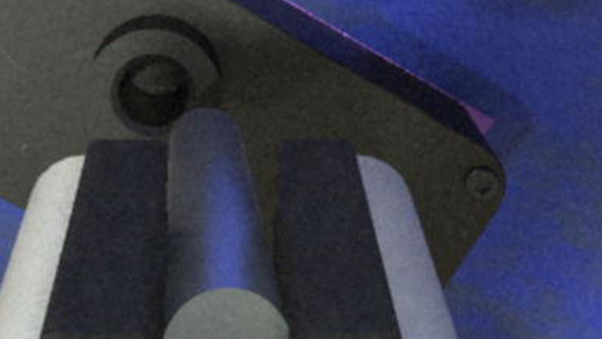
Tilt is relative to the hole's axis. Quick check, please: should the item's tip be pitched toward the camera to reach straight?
Yes
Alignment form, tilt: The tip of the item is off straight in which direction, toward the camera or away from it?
The tip is off straight by 8.5° away from the camera.
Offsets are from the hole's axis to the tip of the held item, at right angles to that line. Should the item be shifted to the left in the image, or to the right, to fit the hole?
It should be shifted to the left.
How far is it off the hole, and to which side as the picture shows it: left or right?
8.7 mm to the right
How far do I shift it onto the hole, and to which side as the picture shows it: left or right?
8.7 mm to the left
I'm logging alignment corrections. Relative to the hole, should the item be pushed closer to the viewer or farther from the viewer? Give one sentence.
It should be pushed closer to the viewer.
